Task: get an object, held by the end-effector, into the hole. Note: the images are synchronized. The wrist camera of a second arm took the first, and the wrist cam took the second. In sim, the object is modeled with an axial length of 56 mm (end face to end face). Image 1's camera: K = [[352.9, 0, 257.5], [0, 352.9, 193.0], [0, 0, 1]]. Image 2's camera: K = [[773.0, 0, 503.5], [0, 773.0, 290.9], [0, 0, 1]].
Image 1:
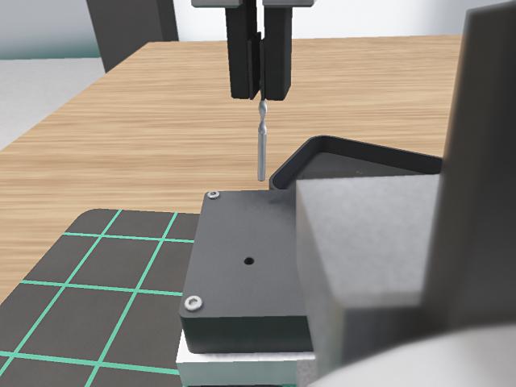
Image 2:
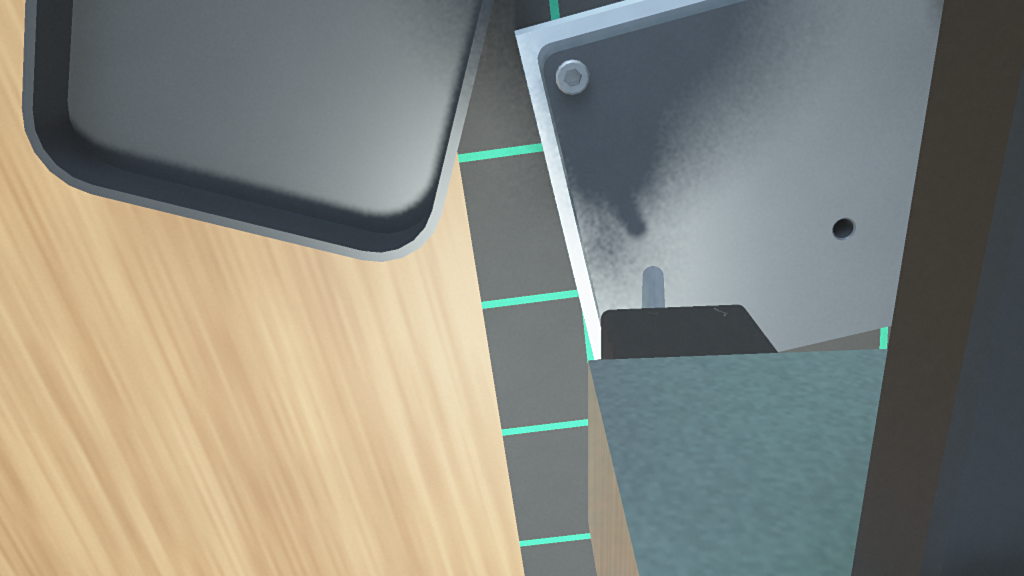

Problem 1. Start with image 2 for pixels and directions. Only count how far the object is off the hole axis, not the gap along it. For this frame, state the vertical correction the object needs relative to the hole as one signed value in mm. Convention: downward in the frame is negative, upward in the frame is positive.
+5.4 mm
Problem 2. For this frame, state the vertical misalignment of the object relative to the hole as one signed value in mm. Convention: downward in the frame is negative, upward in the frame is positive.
-5.4 mm
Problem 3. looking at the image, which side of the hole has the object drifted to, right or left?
left
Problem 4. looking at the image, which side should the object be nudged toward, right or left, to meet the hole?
right
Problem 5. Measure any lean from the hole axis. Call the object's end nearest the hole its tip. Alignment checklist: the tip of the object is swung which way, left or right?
right
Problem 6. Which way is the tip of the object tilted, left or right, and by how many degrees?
Right, 10 degrees
